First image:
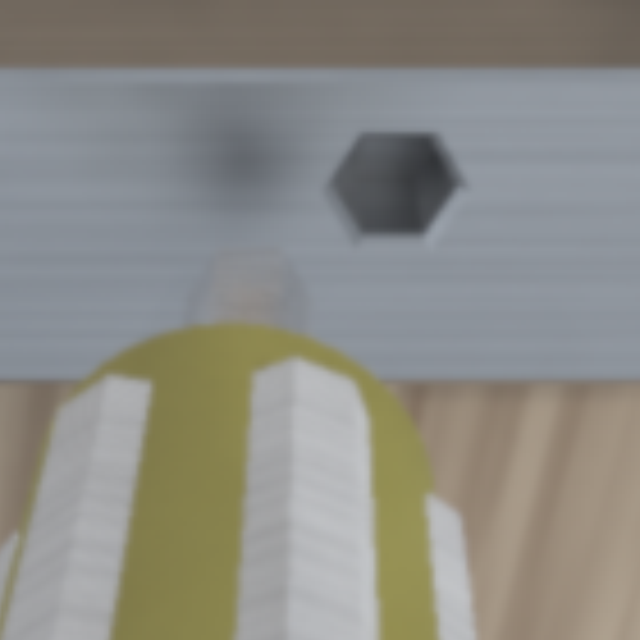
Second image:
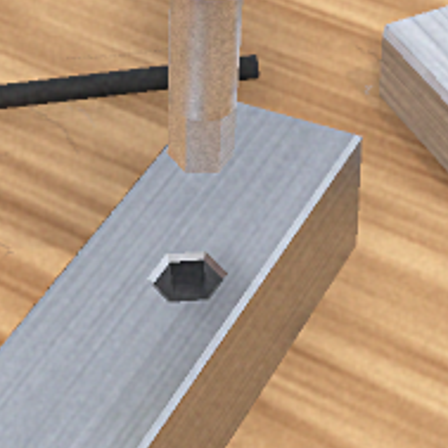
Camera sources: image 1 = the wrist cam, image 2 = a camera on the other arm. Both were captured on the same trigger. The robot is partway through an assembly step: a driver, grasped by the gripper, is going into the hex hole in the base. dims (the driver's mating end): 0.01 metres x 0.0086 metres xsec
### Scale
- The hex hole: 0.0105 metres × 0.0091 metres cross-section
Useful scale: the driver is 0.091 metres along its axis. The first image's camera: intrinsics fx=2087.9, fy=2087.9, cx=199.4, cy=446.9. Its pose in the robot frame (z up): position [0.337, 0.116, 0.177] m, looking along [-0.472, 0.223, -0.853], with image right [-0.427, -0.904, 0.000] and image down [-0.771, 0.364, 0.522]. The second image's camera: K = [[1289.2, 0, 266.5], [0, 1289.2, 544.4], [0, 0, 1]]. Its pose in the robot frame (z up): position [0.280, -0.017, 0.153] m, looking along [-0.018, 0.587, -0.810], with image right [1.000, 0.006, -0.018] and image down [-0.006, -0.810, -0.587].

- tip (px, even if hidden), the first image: (249, 294)
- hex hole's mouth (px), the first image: (396, 191)
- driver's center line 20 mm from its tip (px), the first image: (241, 406)
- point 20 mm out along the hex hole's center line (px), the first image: (418, 302)
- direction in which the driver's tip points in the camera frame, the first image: [0.05, -0.46, 0.89]
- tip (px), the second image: (200, 157)
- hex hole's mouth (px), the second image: (187, 276)
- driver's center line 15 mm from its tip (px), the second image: (203, 69)
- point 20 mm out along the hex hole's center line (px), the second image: (177, 169)
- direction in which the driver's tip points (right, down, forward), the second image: [-0.07, 0.60, 0.80]
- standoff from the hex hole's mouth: 12 mm
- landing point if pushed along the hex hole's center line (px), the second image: (205, 221)
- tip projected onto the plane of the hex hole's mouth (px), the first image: (246, 228)

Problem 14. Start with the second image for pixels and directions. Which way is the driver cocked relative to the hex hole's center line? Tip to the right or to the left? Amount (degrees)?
5° left

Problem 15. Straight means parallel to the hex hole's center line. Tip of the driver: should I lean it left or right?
Right.

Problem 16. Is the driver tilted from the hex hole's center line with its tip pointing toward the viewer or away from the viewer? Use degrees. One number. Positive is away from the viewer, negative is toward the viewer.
0

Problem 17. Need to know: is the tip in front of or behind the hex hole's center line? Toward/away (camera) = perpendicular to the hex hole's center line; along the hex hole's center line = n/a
behind

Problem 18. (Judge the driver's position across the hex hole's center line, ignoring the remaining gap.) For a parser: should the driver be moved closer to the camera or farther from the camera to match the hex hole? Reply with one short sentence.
It should be moved closer to the camera.
